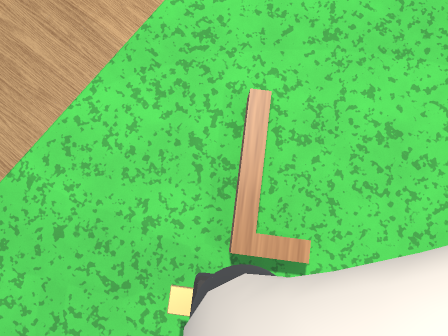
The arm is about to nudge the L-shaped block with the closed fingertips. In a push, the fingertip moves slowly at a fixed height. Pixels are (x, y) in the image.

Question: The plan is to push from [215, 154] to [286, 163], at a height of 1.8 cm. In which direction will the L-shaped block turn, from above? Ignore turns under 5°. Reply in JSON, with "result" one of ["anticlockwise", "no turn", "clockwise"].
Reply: {"result": "clockwise"}
